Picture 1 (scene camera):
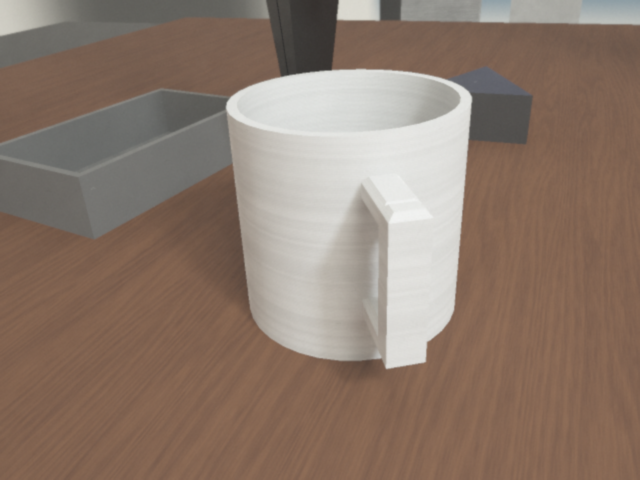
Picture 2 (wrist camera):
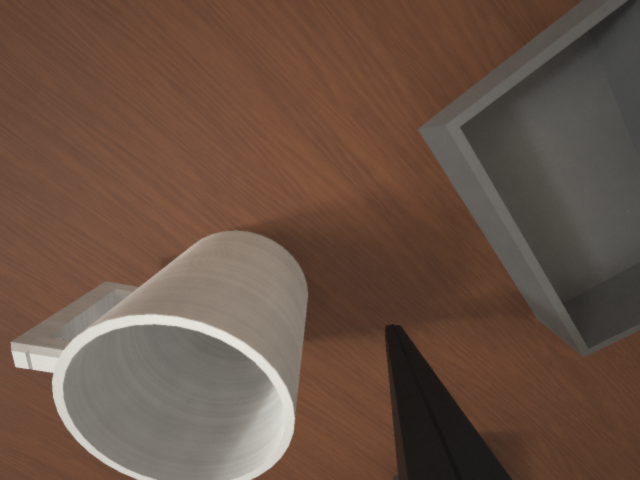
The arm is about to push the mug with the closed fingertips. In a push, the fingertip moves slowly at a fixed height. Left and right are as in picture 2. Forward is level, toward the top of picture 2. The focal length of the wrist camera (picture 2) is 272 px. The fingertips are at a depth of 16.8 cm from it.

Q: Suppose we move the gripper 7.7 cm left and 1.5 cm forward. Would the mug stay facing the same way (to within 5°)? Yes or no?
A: Yes

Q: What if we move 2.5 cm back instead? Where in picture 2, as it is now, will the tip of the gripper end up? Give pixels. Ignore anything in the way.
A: (388, 360)

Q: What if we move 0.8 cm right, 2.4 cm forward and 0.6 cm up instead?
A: (412, 300)
